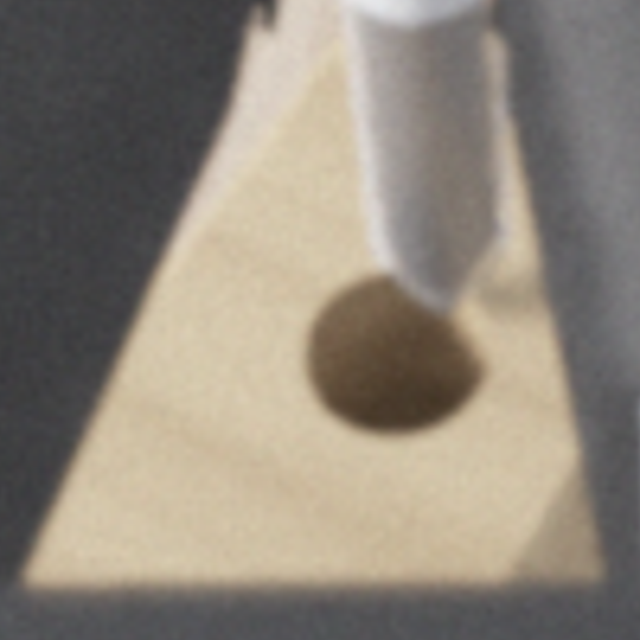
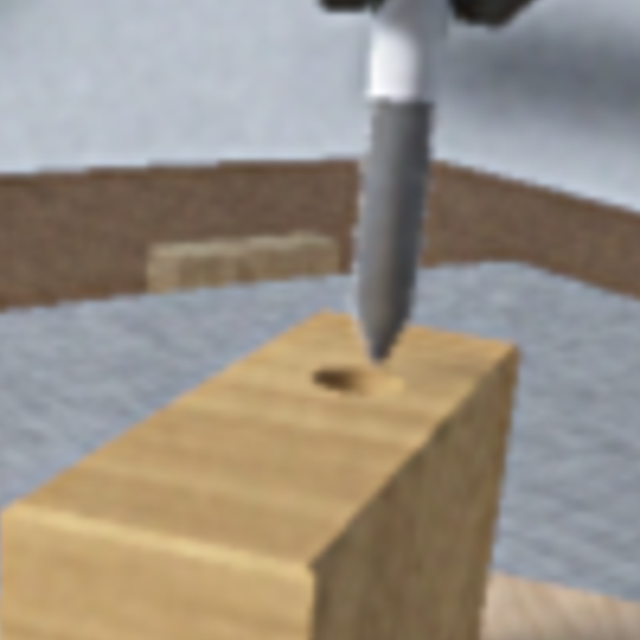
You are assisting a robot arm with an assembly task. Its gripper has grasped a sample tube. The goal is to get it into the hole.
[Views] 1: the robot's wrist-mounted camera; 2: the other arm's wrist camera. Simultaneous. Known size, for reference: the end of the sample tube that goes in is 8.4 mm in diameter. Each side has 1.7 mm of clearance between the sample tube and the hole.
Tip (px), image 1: (447, 298)
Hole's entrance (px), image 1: (397, 351)
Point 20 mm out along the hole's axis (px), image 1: (375, 173)
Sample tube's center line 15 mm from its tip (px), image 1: (435, 161)
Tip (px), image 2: (377, 367)
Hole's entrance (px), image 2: (357, 381)
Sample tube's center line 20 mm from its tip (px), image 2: (393, 209)
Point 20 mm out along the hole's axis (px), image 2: (373, 221)
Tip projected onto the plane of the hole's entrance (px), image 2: (376, 374)
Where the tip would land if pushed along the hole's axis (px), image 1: (448, 306)
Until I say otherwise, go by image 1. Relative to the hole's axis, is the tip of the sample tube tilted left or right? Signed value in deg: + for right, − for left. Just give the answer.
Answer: 0
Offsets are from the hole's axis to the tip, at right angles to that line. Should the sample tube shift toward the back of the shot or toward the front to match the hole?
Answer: Toward the front
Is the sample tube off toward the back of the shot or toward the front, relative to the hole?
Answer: Toward the back
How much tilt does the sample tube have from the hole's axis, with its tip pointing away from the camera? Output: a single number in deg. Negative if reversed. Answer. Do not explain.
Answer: -1
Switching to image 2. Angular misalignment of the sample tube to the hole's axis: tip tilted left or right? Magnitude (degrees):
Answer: 0°
